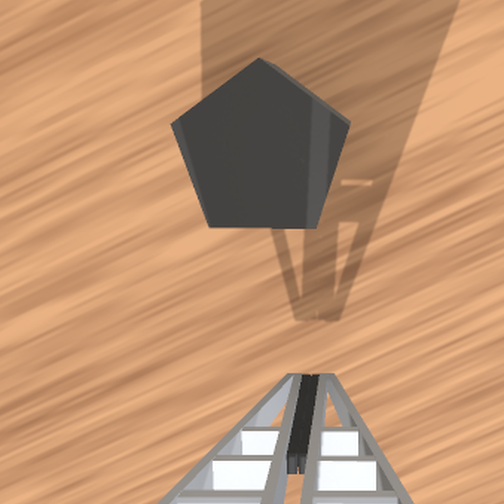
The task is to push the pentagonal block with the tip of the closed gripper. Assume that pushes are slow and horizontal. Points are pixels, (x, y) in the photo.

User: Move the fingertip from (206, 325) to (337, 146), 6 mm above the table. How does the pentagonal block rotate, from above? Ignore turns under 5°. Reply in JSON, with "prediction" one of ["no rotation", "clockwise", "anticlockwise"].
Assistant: {"prediction": "anticlockwise"}
